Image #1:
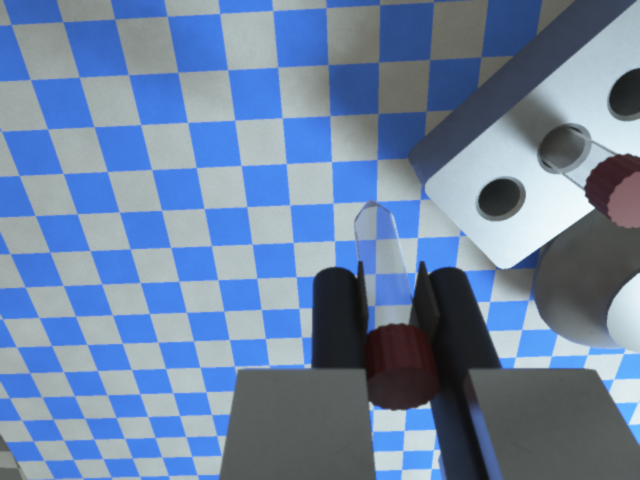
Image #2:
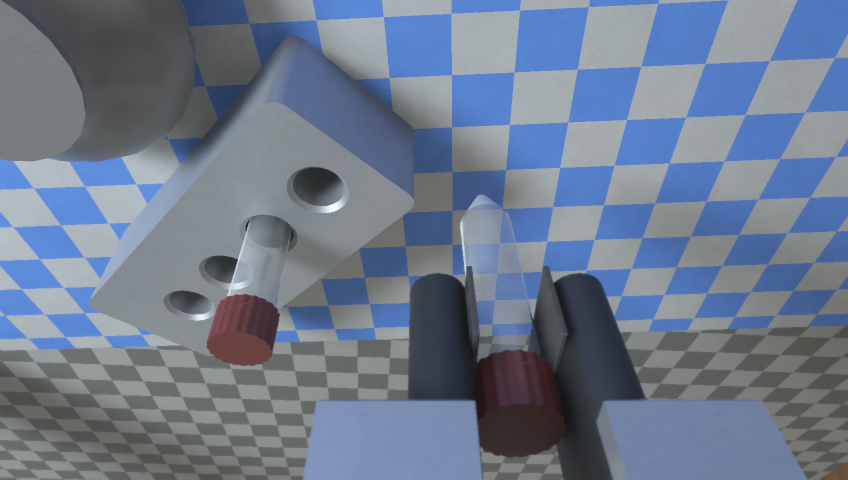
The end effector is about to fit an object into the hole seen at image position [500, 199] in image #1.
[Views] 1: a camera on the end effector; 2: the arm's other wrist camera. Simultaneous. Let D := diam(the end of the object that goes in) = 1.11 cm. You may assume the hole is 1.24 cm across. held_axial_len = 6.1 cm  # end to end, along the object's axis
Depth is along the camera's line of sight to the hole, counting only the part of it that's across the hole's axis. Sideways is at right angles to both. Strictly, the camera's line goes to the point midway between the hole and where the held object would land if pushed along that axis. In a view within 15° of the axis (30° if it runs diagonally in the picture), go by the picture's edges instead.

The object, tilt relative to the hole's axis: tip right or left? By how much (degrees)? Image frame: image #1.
Right, 4°

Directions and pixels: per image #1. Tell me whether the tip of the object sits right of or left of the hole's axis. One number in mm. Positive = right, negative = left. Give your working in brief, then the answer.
Tip at (370, 203), hole at (500, 199)
Gap along the axis ≈ 3.2 mm
Pushed straight in, it lands at (369, 199)
Its miss has a component of 114.3 px left
Scale that way ≈ 3.49 px/mm
Offset = 114.3 / 3.49 = 32.8 mm
Answer: -32.8

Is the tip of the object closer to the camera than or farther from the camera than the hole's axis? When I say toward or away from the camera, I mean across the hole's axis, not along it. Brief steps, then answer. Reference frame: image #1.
Image #1: tip at (370, 203), hole at (500, 199)
Image #2: tip at (481, 199), hole at (318, 190)
Let g be the gap along the axis, d the offset away from image #1's camera, and s the offset to the right in image #1
s ≈ -32.7 mm
In image #1 it looks -21.6 mm out along the axis: 0.53 g + 0.83 d + 0.18 s = -21.6
In image #2 it looks -5.3 mm out along the axis: 0.68 g - 0.5 d + 0.54 s = -5.3
Solving: g = 2.9 mm, d = -20.8 mm
Answer: Closer

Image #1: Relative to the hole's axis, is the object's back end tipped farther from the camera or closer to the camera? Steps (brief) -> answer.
Tip at (370, 203)
50 mm back along its center line: (393, 339)
If it were straight, that would be at (396, 311)
The difference has a component of 26.8 px farther from the camera
At about 4.11 px/mm, that's 26.8 / 4.11 = 6.5 mm
Its back end leans asin(6.5 / 50) = 7° that way, so its tip points closer to the camera
Answer: Farther
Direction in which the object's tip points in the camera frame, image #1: [0.00, -0.61, 0.79]
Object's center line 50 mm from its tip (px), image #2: (508, 369)
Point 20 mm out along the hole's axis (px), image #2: (306, 253)
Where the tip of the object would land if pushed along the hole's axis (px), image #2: (480, 190)
